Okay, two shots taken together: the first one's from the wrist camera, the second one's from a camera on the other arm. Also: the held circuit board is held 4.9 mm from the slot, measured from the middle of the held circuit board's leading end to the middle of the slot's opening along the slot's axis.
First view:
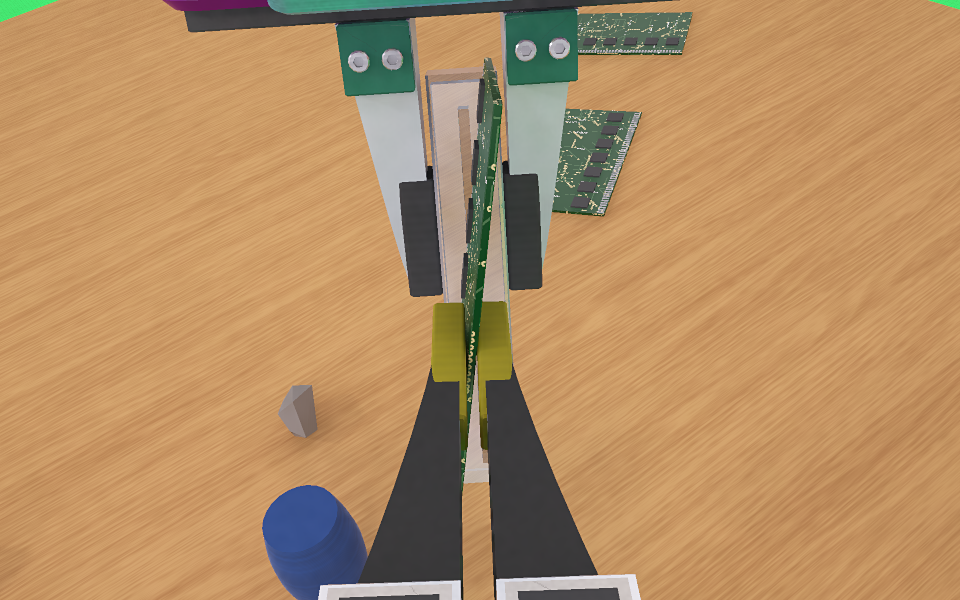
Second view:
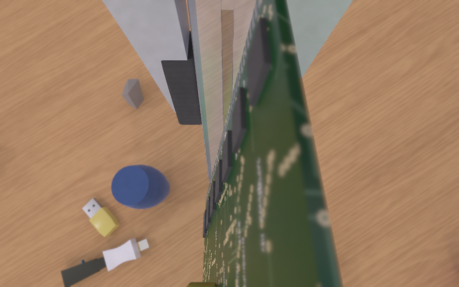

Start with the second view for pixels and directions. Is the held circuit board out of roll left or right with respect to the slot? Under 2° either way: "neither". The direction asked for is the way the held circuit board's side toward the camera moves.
right
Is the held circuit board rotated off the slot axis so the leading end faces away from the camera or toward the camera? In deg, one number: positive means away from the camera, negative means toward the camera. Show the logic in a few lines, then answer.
If it were straight, the held circuit board would be seen about 54° from end-on
It's seen about 57° from end-on
Its back end leans 57 - 54 = 3° away from the camera, so its leading end points toward the camera
Answer: -3
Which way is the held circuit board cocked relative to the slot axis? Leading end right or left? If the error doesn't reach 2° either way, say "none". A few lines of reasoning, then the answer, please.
Leading end at (223, 136)
30 mm back along its center line: (223, 241)
If it were straight, that would be at (222, 239)
The difference has a component of 0.2 px right
At about 4.19 px/mm, that's 0.2 / 4.19 = 0.0 mm
Its back end leans asin(0.0 / 30) = 0° that way
Answer: none
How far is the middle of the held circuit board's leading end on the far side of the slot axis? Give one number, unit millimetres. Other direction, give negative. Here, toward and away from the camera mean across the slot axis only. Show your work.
The second view: leading end at (223, 136), slot at (227, 149)
The first view: leading end at (468, 255), slot at (476, 299)
Let g be the gap along the axis, d the offset away from the second view's camera, and s the offset to the right in the second view
s ≈ -1.2 mm
In the second view it looks -3.6 mm out along the axis: 0.83 g + 0.56 d = -3.6
In the first view it looks -11.2 mm out along the axis: 0.34 g + 0.94 d - 0.02 s = -11.2
Solving: g = 4.9 mm, d = -13.7 mm
Answer: -13.7
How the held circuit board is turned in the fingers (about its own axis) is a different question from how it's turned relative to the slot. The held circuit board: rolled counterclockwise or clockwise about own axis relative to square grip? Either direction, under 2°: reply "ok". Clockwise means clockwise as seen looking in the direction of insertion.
clockwise
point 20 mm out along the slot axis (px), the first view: (477, 326)
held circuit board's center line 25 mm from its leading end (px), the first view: (470, 293)
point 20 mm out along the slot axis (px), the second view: (227, 203)
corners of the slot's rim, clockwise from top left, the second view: (220, 17), (234, 17), (230, 203), (224, 203)
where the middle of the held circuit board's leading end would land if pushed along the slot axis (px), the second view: (224, 124)
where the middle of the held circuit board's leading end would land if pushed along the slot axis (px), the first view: (468, 250)
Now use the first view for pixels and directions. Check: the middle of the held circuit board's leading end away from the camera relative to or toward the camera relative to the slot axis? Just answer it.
toward
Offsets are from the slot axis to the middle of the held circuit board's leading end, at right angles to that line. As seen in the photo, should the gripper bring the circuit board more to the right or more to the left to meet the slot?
It should bring it more to the right.
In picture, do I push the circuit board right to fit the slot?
Yes
